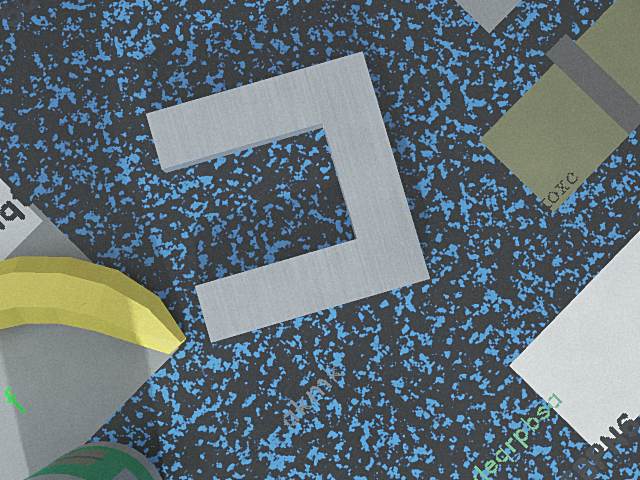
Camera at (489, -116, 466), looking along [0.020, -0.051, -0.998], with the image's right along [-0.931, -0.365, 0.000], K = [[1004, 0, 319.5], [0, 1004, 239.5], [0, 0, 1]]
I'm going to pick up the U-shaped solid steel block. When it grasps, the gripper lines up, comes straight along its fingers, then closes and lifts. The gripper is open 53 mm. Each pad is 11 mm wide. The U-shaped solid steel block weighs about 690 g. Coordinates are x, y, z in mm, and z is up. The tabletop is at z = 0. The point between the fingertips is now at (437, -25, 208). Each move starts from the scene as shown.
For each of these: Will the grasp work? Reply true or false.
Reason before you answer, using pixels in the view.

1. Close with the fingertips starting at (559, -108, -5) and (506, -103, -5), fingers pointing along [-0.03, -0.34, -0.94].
Open fingertips: (174, 256) and (275, 307)
Their height above the table: -5 mm
Way in: a finger hits the U-shaped solid steel block at (264, 326).
Answer: false

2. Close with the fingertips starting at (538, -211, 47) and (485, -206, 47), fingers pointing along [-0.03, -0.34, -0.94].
Open fingertips: (294, 41) and (407, 97)
Their height above the table: 47 mm
Way in: clear.
Between the pads: nothing. They close 35 mm short of it.
Answer: false
